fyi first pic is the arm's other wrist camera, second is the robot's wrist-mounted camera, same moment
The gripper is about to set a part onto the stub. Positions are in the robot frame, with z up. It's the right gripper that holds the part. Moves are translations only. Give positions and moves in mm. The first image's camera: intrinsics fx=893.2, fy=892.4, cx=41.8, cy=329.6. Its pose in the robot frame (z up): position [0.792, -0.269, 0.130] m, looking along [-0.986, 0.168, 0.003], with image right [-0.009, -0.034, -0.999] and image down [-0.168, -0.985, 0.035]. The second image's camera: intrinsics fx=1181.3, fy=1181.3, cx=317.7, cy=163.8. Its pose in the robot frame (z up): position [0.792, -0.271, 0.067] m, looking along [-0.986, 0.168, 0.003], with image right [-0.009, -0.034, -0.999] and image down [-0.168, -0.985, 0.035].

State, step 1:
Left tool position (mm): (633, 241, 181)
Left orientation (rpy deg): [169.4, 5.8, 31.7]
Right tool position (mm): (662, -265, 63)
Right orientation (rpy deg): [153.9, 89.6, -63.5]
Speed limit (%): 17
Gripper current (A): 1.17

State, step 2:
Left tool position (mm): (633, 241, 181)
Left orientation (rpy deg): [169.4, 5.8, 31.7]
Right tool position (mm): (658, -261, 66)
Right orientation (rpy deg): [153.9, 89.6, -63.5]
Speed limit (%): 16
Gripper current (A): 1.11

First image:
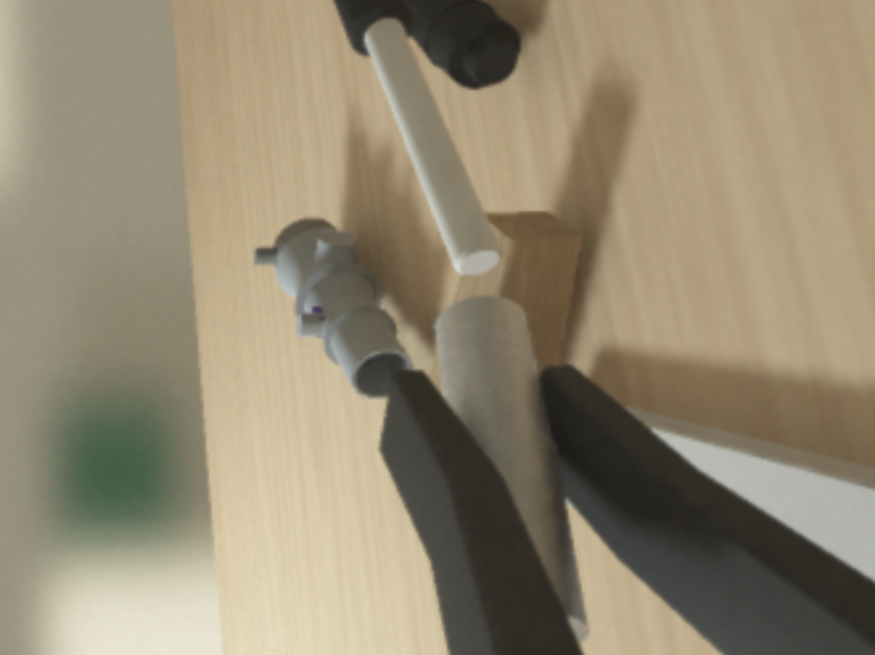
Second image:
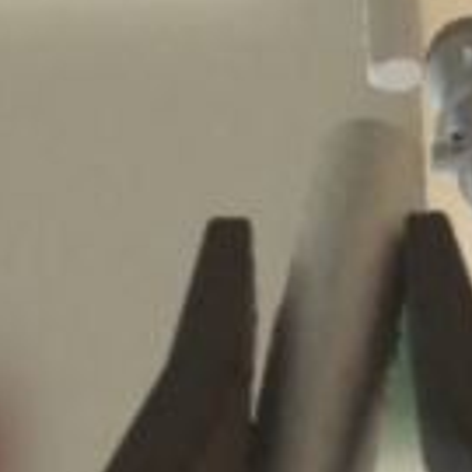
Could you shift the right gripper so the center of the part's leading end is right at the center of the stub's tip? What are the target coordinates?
(652, -250, 62)
